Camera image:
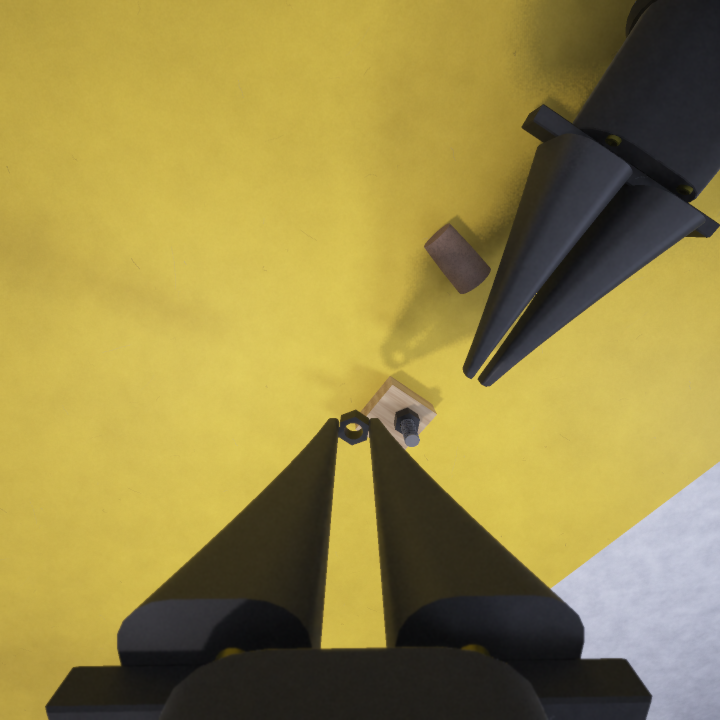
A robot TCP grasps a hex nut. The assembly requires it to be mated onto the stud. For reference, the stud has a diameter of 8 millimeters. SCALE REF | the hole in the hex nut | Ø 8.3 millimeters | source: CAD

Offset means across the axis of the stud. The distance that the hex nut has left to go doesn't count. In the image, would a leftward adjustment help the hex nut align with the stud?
No

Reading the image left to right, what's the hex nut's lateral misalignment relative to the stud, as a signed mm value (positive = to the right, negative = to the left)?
-26.1 mm

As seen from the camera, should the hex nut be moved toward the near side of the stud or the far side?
far
